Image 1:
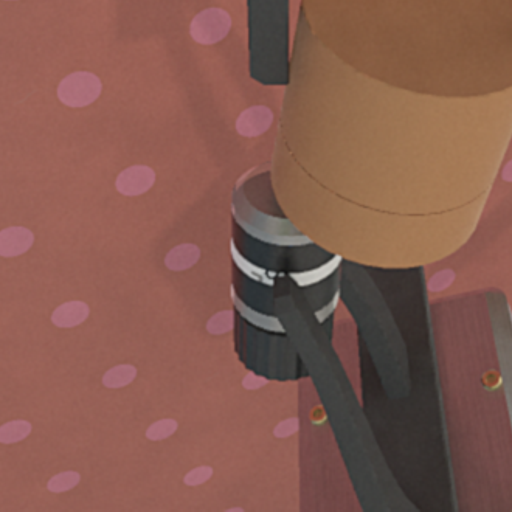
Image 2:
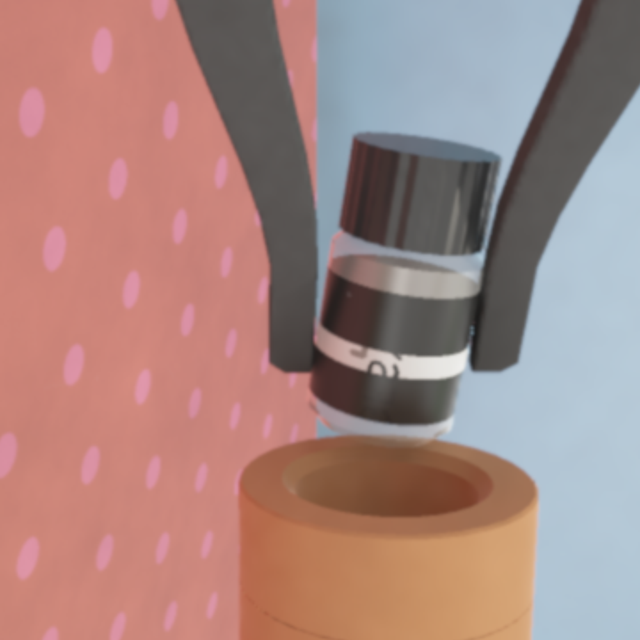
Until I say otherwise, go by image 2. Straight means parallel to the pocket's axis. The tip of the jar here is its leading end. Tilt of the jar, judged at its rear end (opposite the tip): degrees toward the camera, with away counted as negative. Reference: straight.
4.8°
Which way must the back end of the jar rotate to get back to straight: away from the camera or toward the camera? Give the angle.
Away from the camera, 4.8°
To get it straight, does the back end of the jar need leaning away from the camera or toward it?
Away from the camera
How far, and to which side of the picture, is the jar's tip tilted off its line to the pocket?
8.4° to the left
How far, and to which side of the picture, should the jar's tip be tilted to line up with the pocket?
8.4° to the right
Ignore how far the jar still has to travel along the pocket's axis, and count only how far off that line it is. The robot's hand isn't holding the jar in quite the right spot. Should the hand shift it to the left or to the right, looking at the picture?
It should shift it to the right.
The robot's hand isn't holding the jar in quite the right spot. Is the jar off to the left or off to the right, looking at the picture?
It's off to the left.
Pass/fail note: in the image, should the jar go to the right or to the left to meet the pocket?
To the right
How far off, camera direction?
14.9 mm too far from the camera.
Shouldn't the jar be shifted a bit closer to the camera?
Yes
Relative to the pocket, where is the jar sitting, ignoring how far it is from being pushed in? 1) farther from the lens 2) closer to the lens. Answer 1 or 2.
1
